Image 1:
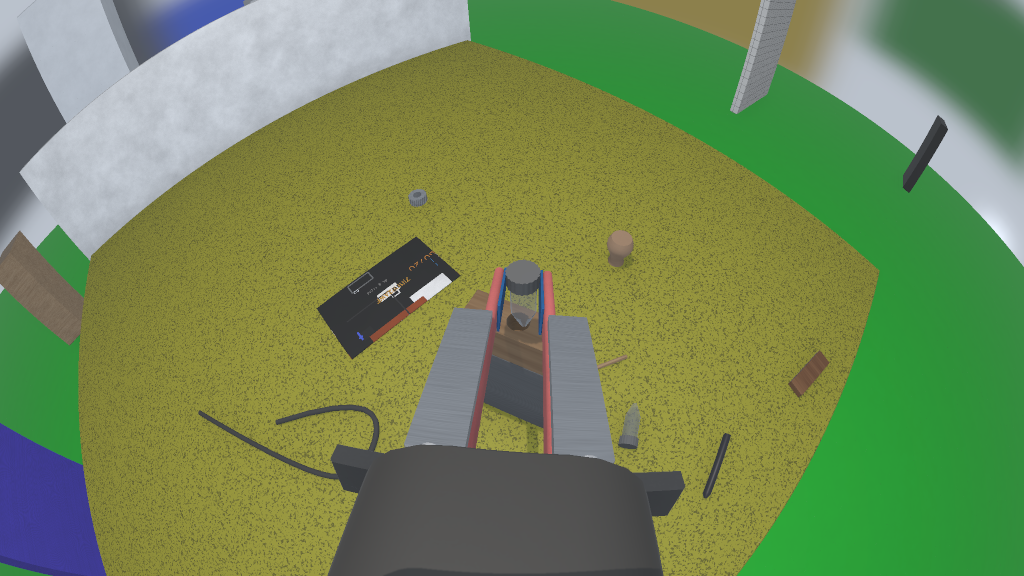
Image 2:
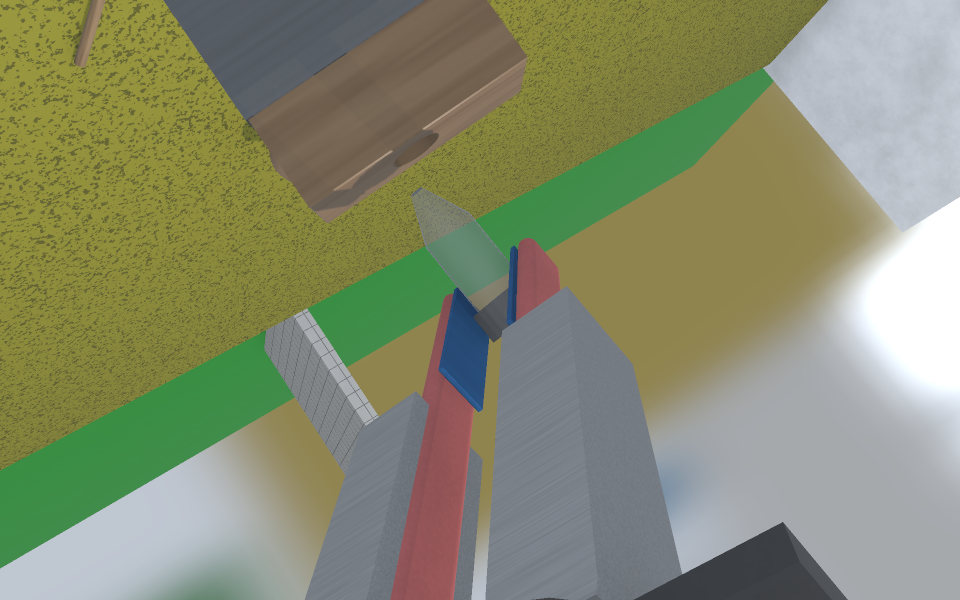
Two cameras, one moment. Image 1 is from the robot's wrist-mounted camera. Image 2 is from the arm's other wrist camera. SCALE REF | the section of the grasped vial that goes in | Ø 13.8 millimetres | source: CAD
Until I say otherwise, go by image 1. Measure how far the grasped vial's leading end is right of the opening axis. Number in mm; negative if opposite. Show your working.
Tip at (523, 324), opening at (518, 321)
Gap along the axis ≈ 10.6 mm
Pushed straight in, it lands at (522, 335)
Its miss has a component of 5.6 px right
Scale that way ≈ 1.69 px/mm
Offset = 5.6 / 1.69 = 3.3 mm
=> 3.3
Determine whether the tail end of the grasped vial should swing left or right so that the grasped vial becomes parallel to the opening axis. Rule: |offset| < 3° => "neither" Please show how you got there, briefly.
Tip at (523, 324)
30 mm back along its center line: (523, 287)
If it were straight, that would be at (527, 288)
The difference has a component of 3.9 px left
At about 1.98 px/mm, that's 3.9 / 1.98 = 2.0 mm
Its tail end leans asin(2.0 / 30) = 4° that way, so its tip points right
=> Right
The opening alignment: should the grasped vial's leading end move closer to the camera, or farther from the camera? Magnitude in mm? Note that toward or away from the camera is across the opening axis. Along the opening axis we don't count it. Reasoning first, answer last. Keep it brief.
Image 1: tip at (523, 324), opening at (518, 321)
Image 2: tip at (416, 191), opening at (416, 150)
Let g be the gap along the axis, d the offset away from image 1's camera, and s the offset to the right in image 1
s ≈ 3.3 mm
In image 1 it looks -1.4 mm out along the axis: 0.61 g + 0.79 d - 0.01 s = -1.4
In image 2 it looks 8.3 mm out along the axis: 0.97 g + 0.22 d + 0.06 s = 8.3
Solving: g = 10.6 mm, d = -9.9 mm
=> Farther, 9.9 mm
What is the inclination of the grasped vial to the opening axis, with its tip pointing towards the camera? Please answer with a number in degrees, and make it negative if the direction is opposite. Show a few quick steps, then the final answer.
If it were straight, the grasped vial would be seen about 38° from end-on
It's seen about 39° from end-on
Its tail end leans 39 - 38 = 1° farther from the camera, so its tip points closer to the camera
=> 1
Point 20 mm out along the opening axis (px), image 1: (519, 299)
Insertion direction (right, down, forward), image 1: [-0.03, 0.68, 0.73]
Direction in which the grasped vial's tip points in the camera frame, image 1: [0.03, 0.69, 0.72]
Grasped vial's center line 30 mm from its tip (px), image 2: (492, 285)
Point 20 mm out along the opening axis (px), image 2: (460, 213)
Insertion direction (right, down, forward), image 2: [-0.57, -0.82, 0.04]
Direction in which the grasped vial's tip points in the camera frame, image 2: [-0.63, -0.78, 0.04]
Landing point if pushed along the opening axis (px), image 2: (392, 157)
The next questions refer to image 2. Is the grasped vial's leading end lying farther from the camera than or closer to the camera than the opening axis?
Closer
